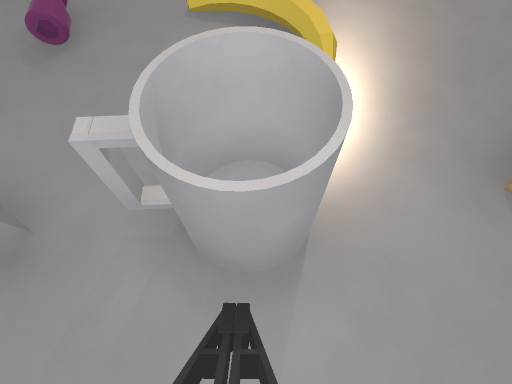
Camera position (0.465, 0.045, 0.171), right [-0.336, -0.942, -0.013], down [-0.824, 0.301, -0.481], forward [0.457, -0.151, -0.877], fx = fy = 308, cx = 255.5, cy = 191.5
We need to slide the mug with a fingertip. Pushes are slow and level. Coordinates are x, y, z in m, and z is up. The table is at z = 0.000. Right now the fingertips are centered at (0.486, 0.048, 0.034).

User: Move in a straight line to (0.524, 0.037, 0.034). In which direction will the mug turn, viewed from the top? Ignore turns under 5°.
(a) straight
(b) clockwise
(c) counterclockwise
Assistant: a

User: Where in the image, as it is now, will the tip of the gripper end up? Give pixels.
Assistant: (233, 224)

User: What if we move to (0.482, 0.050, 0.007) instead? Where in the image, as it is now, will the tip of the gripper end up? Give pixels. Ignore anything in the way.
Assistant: (237, 327)

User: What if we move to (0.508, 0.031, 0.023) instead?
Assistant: (257, 257)

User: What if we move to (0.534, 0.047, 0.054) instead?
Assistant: (201, 193)

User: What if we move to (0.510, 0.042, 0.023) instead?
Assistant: (234, 260)
